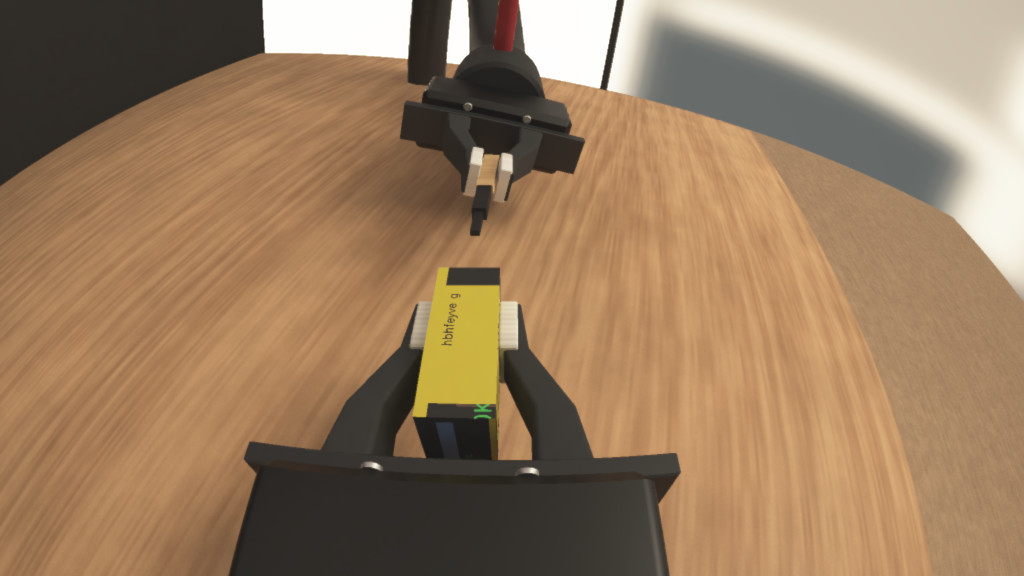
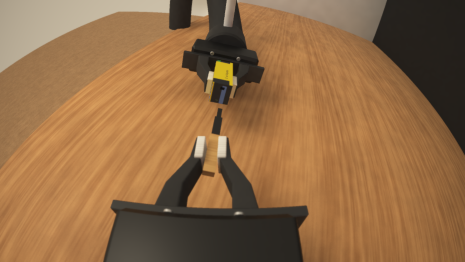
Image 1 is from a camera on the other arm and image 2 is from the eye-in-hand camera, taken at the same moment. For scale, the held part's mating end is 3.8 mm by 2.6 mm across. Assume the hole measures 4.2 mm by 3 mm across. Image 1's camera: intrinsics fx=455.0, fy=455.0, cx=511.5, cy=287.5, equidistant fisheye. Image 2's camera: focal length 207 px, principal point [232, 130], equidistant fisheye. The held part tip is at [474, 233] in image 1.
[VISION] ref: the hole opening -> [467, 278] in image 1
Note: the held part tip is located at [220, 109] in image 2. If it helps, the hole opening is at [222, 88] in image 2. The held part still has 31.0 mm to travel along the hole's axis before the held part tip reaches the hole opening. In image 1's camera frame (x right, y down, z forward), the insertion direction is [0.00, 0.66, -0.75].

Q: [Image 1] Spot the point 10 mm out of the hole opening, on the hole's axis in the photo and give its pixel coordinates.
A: [470, 260]

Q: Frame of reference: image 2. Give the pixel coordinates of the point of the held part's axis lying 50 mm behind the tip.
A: [212, 152]

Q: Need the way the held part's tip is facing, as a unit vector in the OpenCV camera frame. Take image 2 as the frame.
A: [0.06, -0.66, 0.75]

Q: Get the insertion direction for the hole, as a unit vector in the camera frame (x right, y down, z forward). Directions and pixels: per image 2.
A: [0.00, -0.66, 0.75]

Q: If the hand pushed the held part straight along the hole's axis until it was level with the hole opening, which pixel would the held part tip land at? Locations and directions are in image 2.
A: [221, 91]

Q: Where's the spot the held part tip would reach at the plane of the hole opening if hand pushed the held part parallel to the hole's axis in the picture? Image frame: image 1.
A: [468, 285]

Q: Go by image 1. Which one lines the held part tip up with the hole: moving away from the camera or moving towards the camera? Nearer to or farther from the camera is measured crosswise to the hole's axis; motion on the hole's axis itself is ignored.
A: towards

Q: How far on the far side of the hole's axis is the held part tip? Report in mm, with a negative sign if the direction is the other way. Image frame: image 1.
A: +3

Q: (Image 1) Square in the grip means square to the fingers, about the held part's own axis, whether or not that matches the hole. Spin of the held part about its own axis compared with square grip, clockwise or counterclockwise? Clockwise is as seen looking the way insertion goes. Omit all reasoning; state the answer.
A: clockwise

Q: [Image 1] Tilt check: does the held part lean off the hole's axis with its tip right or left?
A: left

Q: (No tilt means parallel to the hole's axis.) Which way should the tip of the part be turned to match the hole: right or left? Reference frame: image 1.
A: Right

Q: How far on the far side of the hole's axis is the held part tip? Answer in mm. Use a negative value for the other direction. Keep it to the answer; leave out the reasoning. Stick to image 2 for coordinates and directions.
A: +3

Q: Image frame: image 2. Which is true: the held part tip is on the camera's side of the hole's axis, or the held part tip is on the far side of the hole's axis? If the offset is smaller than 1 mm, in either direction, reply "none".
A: far side
